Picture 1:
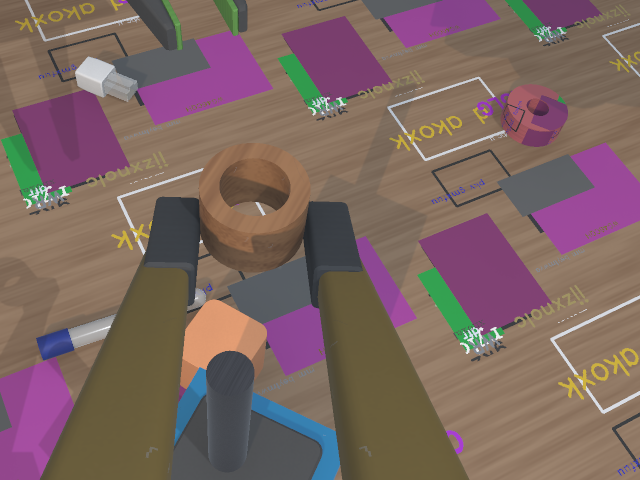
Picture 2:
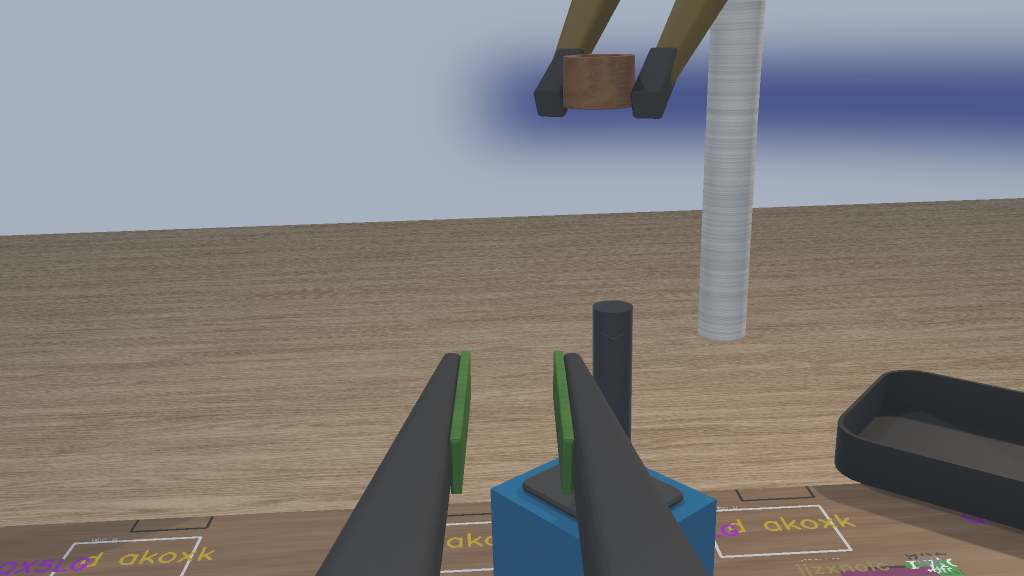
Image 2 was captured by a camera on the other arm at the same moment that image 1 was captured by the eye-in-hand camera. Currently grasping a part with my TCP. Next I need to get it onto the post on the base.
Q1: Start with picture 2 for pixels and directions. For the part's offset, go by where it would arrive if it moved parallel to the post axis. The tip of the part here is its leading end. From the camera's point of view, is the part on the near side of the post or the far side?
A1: The near side.
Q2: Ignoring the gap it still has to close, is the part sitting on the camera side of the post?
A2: Yes
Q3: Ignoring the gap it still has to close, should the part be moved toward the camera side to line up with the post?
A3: No
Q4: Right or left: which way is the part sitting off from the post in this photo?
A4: left
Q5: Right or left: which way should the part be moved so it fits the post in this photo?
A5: right
